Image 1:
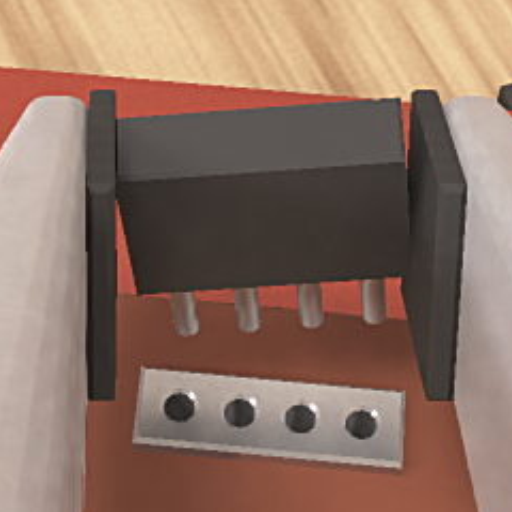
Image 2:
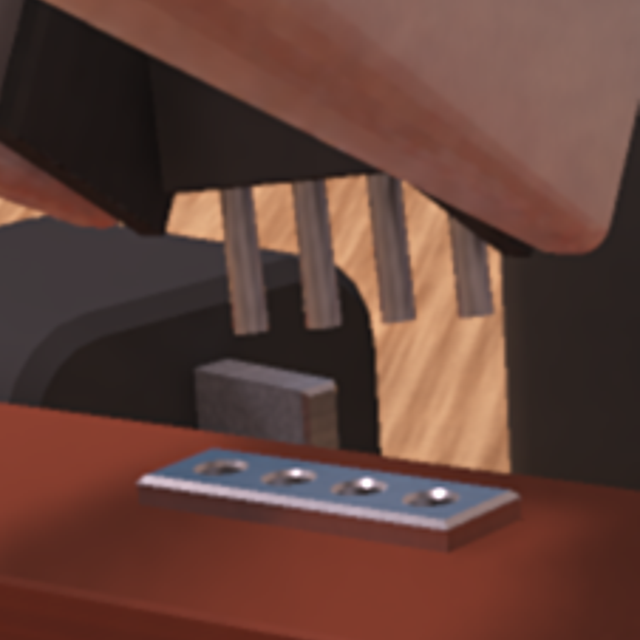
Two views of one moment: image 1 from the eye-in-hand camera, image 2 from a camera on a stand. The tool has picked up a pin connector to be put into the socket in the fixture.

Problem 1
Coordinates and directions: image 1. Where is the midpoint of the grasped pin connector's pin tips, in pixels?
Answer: [280, 319]
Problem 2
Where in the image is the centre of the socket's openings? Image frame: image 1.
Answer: [270, 414]
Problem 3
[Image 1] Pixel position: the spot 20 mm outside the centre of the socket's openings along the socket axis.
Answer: [283, 297]
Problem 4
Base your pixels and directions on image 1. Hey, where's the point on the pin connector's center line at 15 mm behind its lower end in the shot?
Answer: [266, 208]
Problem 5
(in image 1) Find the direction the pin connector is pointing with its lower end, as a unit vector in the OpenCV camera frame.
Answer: [0.12, 0.64, 0.76]
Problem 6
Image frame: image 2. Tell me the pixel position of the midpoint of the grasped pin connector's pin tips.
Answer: [361, 323]
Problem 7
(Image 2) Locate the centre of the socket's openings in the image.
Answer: [323, 482]
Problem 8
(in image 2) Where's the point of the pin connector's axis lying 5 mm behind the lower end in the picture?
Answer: [352, 238]
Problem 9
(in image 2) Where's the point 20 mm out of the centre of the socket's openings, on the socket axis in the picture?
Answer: [302, 145]
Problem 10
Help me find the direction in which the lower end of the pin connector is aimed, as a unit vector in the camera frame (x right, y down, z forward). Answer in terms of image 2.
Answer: [0.13, 0.98, 0.14]
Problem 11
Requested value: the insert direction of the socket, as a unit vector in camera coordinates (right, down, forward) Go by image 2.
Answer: [0.11, 0.95, 0.30]
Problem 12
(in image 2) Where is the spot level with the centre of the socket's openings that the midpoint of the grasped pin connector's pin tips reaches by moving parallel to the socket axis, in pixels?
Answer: [369, 463]
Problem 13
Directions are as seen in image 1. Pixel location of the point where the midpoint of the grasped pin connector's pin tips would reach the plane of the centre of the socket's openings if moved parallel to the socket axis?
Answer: [275, 368]
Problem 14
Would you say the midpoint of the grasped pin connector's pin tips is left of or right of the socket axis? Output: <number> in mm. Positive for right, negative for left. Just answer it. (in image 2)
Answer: 2.7
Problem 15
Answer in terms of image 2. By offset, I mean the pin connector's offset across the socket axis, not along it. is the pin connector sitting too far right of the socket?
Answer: yes
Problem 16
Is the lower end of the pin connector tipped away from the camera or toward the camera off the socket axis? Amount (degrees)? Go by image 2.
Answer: 8.9 degrees toward
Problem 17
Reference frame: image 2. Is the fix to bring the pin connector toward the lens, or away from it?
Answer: Toward the lens, 3.4 mm.
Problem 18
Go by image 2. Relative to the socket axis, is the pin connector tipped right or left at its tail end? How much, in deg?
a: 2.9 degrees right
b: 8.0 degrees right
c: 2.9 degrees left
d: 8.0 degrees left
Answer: c
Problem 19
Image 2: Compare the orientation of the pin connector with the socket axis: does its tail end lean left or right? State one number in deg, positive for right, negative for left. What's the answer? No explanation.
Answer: -2.9
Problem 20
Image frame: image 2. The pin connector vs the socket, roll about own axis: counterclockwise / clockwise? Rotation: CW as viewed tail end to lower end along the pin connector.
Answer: Counterclockwise
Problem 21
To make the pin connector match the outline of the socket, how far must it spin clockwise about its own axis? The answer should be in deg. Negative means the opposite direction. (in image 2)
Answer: 6.0
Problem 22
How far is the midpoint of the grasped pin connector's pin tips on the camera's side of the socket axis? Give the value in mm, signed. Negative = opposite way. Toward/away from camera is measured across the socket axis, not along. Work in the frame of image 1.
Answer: -4.3
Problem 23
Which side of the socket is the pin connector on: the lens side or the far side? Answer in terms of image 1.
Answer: the far side
